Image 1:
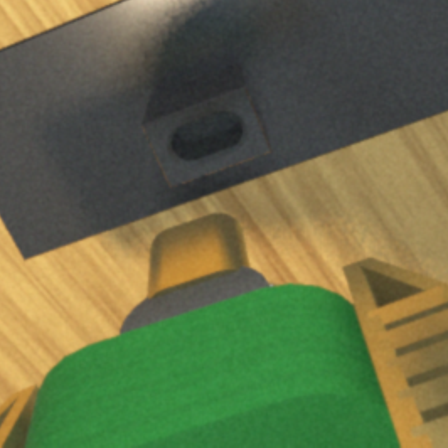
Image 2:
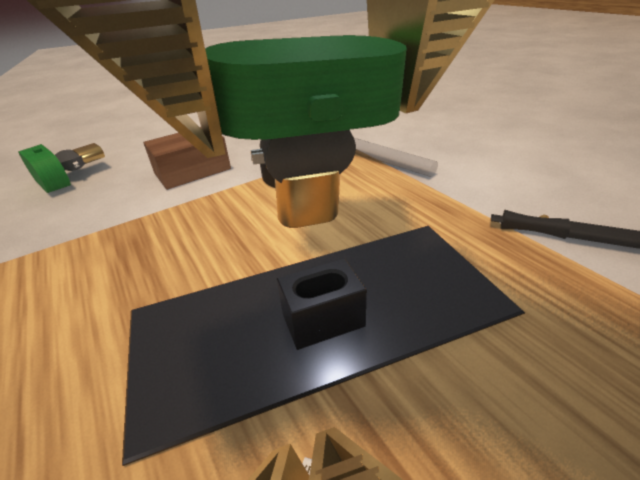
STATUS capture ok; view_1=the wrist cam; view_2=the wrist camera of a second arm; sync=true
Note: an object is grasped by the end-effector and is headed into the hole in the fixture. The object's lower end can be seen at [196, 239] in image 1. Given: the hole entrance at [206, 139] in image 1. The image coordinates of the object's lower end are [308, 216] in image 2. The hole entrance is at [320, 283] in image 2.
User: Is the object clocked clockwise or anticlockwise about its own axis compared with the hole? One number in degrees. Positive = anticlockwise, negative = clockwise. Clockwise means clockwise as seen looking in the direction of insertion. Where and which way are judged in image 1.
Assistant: -3
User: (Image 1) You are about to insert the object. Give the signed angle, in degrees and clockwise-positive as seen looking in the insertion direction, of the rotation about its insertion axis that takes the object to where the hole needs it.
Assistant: -3°
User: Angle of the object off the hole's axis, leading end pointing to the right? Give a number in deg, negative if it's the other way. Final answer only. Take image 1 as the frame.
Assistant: -4
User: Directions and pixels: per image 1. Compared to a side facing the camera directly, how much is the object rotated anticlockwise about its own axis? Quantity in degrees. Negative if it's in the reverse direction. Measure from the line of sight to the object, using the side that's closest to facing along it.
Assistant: 16
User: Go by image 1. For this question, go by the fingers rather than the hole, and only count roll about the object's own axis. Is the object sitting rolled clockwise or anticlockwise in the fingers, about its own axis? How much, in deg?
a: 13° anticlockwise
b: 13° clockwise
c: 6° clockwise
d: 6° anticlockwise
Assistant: c
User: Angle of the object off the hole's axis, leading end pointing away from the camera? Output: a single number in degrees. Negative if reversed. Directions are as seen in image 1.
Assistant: -1
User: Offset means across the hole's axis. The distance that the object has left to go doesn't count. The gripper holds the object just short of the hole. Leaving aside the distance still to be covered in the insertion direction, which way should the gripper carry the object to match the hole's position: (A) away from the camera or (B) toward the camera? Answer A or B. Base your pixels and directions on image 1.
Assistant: B
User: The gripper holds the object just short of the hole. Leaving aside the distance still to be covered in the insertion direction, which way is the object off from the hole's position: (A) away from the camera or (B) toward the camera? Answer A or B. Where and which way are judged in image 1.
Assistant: A
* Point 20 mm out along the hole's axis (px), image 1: [206, 184]
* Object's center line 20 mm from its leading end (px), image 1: [202, 332]
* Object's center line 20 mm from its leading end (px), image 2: [307, 147]
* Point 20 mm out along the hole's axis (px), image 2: [316, 234]
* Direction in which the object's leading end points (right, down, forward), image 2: [-0.01, 0.79, 0.62]
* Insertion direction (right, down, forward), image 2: [0.06, 0.80, 0.60]
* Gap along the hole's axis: 29.8 mm
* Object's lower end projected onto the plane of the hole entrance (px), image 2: [315, 294]
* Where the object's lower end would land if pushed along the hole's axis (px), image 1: [199, 159]
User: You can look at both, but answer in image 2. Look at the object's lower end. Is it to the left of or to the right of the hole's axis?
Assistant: Left
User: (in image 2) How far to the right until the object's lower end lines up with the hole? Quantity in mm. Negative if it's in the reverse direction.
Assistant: 2.0
